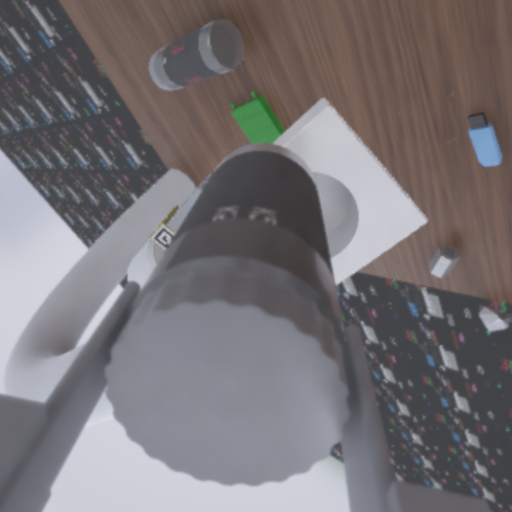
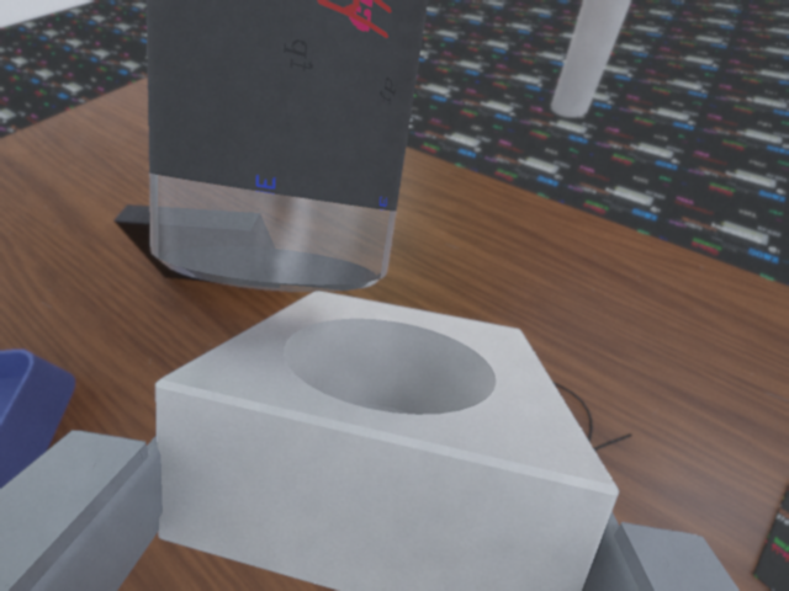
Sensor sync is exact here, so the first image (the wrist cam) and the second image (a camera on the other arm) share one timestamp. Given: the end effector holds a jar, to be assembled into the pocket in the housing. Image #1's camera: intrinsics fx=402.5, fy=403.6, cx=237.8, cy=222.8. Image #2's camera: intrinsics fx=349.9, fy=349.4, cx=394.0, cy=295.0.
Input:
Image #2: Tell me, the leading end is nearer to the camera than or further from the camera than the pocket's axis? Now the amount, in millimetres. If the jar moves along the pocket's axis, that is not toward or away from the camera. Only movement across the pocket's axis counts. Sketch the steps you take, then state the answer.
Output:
Image #2: leading end at [280, 264], pocket at [391, 353]
Image #1: leading end at [262, 195], pocket at [307, 219]
Let g be the gap along the axis, d the offset away from image #2's camera, and s the offset to the right in image #2
s ≈ -29.8 mm
In image #2 it looks 16.7 mm out along the axis: 0.92 g + 0.39 d + 0.07 s = 16.7
In image #1 it looks -13.5 mm out along the axis: 0.39 g - 0.72 d + 0.58 s = -13.5
Solving: g = 18.4 mm, d = 4.7 mm
=> Further, 4.7 mm
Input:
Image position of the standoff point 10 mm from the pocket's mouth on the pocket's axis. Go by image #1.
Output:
[308, 227]
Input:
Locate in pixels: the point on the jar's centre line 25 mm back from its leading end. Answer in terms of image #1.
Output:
[259, 215]
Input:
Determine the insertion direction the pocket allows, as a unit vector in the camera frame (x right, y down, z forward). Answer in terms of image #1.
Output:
[0.12, -0.40, 0.91]
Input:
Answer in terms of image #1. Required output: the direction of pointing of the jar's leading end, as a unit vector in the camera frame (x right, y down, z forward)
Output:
[0.12, -0.40, 0.91]
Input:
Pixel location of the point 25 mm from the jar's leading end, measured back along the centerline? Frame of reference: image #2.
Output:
[288, 156]
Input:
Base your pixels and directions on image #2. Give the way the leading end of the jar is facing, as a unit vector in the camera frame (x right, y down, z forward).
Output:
[-0.15, 0.96, 0.24]
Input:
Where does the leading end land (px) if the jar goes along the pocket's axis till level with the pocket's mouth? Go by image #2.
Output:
[275, 335]
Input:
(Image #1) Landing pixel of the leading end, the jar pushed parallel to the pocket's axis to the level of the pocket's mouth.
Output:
[265, 184]
